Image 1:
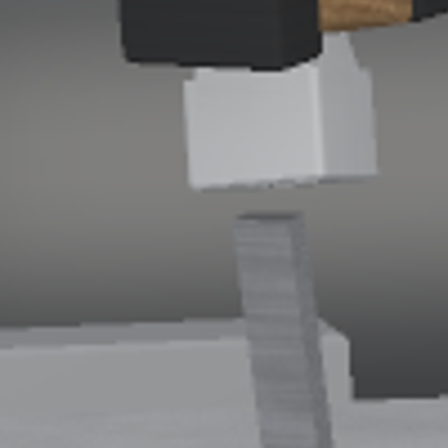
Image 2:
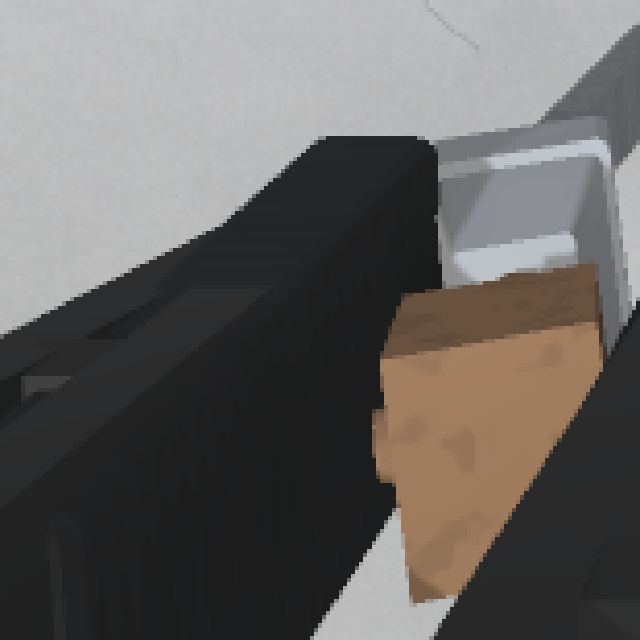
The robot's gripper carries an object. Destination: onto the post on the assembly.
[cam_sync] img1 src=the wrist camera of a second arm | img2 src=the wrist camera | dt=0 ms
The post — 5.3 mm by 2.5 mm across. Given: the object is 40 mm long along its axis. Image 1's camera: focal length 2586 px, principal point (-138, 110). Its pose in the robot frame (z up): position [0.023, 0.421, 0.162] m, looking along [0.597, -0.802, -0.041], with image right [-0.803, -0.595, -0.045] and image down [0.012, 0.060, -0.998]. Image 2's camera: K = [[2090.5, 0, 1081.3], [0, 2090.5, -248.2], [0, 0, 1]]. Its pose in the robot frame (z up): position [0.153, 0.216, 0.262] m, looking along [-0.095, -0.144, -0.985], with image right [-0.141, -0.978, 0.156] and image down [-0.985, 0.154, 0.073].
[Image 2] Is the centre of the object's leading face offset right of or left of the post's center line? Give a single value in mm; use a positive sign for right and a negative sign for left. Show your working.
Leading end at (532, 238), post at (534, 196)
Gap along the axis ≈ 2.6 mm
Pushed straight on, it lands at (544, 223)
Its miss has a component of 9.2 px right
Scale that way ≈ 17.68 px/mm
Offset = 9.2 / 17.68 = 0.5 mm
=> +0.5

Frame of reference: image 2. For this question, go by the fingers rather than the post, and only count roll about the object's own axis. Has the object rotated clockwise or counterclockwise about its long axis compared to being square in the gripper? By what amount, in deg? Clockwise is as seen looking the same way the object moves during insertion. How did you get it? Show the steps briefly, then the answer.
Across its leading end, its midline runs from (441, 254) to (620, 223)
Square in the fingers, that would run from (441, 242) to (621, 234)
So it's rolled about 7° counterclockwise
=> Counterclockwise, 7 deg

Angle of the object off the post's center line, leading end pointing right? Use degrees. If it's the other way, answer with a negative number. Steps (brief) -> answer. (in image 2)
Leading end at (532, 238)
30 mm back along its center line: (514, 386)
If it were straight, that would be at (337, 469)
The difference has a component of 170.5 px right
At about 24.26 px/mm, that's 170.5 / 24.26 = 7.0 mm
Its tail end leans asin(7.0 / 30) = 13° that way, so its leading end points left
=> -13

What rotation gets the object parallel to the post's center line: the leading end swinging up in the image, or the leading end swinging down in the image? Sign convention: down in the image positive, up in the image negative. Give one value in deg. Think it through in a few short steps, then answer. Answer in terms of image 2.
Leading end at (532, 238)
30 mm back along its center line: (514, 386)
If it were straight, that would be at (337, 469)
The difference has a component of 74.1 px up in the image
At about 23.55 px/mm, that's 74.1 / 23.55 = 3.1 mm
Its tail end leans asin(3.1 / 30) = 6° that way, so its leading end points down in the image
=> -6

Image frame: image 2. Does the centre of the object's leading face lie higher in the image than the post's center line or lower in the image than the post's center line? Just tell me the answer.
Lower

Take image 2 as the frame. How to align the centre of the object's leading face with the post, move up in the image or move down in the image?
Up

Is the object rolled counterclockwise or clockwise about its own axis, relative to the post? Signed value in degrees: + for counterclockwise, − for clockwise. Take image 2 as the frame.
+3
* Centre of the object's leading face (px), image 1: (283, 184)
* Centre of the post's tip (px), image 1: (267, 216)
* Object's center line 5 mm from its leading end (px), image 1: (279, 123)
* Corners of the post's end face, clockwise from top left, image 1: (231, 220), (247, 212), (304, 213), (288, 221)
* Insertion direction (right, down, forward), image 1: [0.15, 0.98, 0.16]
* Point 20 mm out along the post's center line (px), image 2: (421, 322)
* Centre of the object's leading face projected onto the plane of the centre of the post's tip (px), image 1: (287, 215)

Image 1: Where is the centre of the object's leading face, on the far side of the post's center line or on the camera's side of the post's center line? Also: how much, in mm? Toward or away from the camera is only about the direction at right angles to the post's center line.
Camera's side, 0.5 mm

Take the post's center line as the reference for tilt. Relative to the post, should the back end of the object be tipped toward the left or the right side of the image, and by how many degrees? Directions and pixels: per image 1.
Toward the left side, 3 degrees

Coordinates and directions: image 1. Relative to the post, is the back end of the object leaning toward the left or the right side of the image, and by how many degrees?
Toward the right side, 3 degrees
